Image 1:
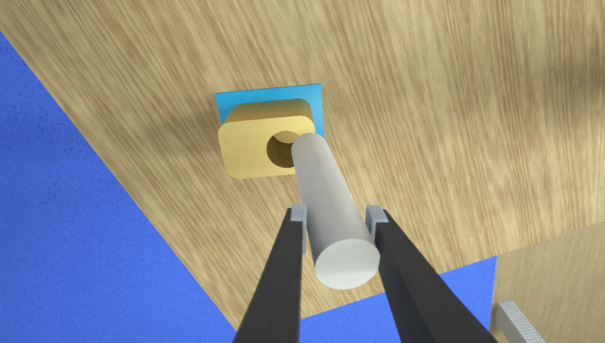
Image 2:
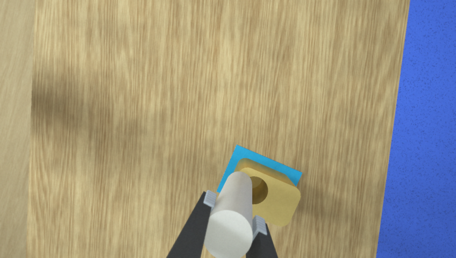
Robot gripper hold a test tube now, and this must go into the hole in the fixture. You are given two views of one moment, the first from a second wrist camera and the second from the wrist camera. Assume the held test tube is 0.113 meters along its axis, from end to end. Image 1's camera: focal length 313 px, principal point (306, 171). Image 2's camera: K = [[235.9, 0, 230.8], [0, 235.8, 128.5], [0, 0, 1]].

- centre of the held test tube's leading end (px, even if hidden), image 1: (309, 149)
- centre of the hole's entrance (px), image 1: (286, 149)
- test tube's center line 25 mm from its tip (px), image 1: (314, 165)
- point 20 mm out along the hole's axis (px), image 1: (285, 161)
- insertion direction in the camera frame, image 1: [-0.04, -0.44, 0.90]
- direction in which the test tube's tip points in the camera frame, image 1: [-0.12, -0.46, 0.88]
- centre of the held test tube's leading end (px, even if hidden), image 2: (239, 184)
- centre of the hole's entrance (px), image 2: (253, 190)
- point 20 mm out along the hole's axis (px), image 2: (255, 197)
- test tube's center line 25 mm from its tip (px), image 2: (237, 190)
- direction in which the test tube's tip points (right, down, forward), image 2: [0.09, 0.00, 1.00]
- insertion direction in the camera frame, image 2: [0.02, -0.06, 1.00]
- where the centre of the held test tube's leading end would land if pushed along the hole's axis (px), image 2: (238, 183)
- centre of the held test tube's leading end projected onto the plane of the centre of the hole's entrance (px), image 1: (309, 148)
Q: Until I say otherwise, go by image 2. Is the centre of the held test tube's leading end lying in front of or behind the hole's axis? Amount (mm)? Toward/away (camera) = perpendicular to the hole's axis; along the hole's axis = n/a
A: 9 mm in front
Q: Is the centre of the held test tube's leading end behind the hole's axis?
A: no
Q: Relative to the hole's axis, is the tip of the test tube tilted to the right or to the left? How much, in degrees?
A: 3° right
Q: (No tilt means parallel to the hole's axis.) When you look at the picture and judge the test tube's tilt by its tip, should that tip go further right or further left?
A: The tip should go further left.
